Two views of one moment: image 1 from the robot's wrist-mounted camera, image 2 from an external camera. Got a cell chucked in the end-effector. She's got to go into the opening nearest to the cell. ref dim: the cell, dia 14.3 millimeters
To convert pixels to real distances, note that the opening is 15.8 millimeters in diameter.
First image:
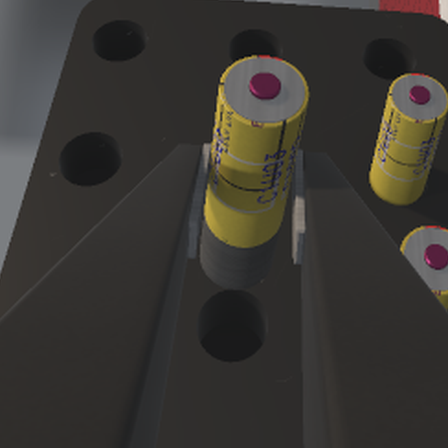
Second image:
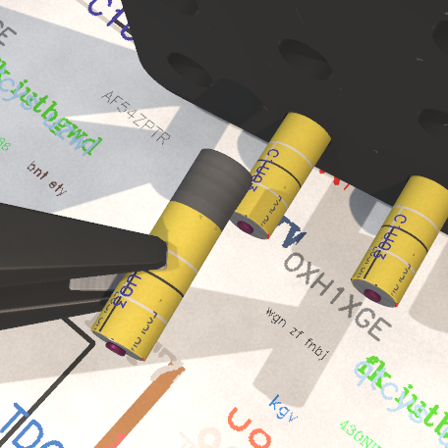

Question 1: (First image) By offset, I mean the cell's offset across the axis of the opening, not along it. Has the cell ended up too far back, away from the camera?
No
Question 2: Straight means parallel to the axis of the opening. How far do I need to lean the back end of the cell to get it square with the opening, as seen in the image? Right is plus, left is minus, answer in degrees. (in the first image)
-3°
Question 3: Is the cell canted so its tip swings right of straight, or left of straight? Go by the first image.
Left
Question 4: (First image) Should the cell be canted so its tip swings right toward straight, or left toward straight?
Right
